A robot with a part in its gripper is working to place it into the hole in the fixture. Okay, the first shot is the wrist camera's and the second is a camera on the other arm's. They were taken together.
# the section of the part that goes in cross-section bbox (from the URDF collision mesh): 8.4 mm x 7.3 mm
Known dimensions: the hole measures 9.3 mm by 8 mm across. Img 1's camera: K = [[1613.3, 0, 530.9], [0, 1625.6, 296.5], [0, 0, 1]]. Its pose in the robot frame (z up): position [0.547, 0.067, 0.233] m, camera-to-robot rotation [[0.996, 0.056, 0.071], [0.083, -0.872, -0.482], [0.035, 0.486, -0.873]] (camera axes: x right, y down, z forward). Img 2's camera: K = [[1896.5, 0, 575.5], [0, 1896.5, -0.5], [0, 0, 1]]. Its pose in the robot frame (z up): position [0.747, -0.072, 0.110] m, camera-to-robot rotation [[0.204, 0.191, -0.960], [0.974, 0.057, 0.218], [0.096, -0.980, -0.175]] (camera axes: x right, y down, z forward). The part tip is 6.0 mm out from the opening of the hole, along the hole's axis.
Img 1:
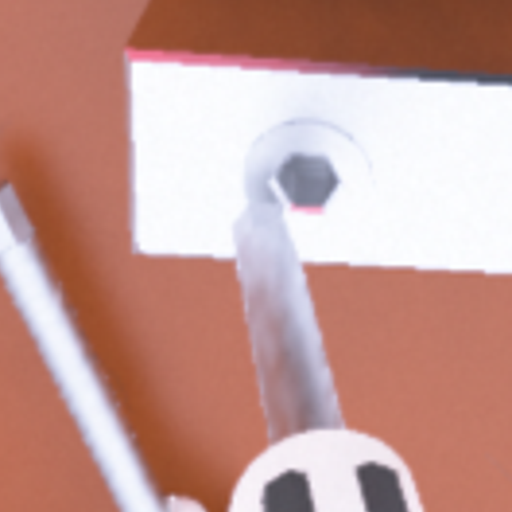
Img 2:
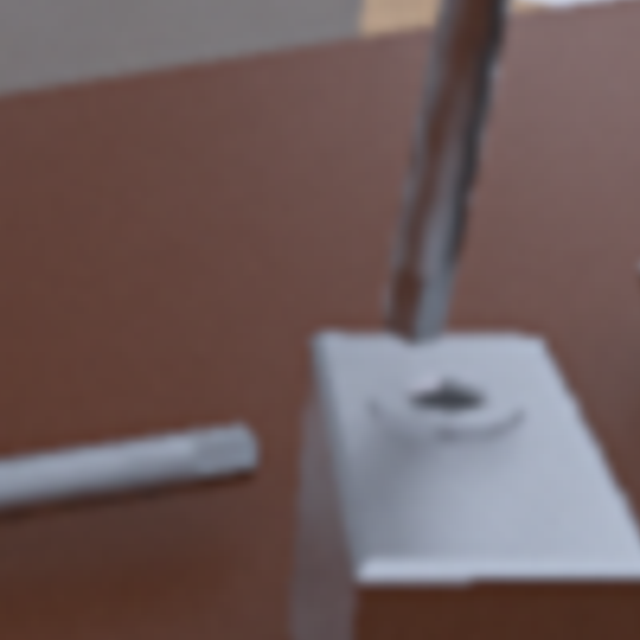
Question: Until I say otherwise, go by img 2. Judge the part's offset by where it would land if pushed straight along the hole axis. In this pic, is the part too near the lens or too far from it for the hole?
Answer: Too far

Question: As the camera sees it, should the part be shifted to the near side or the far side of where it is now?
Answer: the near side

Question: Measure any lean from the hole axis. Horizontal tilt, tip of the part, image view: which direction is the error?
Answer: Left

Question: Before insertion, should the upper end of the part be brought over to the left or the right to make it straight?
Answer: left

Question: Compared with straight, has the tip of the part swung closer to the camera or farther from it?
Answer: farther

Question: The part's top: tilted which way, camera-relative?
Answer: Toward the camera.

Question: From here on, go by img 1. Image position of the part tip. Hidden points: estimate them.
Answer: (260, 226)

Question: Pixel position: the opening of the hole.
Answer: (307, 184)

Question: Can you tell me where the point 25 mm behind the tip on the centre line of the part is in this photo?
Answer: (277, 303)

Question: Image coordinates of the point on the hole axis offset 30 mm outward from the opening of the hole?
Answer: (287, 284)

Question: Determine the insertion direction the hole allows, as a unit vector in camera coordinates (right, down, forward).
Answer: [-0.04, -0.49, 0.87]

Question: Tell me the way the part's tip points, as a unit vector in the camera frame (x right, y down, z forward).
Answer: [-0.24, -0.43, 0.87]

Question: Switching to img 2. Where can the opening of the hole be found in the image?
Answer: (447, 395)

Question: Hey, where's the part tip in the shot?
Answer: (411, 330)

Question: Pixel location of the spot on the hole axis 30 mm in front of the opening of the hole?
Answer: (468, 158)

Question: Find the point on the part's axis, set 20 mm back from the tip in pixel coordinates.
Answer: (439, 188)

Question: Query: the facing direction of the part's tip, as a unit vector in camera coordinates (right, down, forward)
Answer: [-0.20, 0.92, 0.35]

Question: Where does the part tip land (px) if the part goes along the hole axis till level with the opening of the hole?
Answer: (407, 376)

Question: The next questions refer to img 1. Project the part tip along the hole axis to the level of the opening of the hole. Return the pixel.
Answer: (264, 207)
